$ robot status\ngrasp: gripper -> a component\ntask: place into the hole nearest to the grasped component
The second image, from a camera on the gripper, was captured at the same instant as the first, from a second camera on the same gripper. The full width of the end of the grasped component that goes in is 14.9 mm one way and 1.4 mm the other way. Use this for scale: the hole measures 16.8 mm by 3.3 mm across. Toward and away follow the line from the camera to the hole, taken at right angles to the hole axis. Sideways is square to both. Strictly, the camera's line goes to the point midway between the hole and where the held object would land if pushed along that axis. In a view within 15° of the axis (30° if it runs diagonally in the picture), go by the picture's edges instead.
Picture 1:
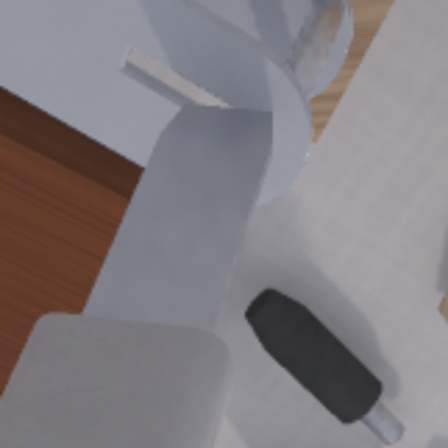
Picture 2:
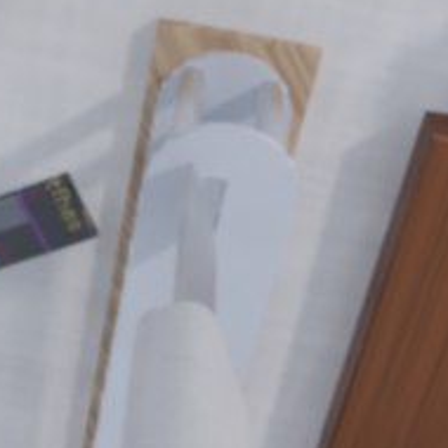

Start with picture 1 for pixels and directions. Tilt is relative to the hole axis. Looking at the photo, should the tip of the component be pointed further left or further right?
It should be pointed further right.
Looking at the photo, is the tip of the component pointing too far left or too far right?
It's pointing too far left.
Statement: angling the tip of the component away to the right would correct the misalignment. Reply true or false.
true
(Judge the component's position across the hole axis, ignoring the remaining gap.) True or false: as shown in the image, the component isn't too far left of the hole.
True
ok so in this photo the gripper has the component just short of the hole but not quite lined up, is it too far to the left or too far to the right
too far to the right
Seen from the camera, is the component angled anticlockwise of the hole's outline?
Yes
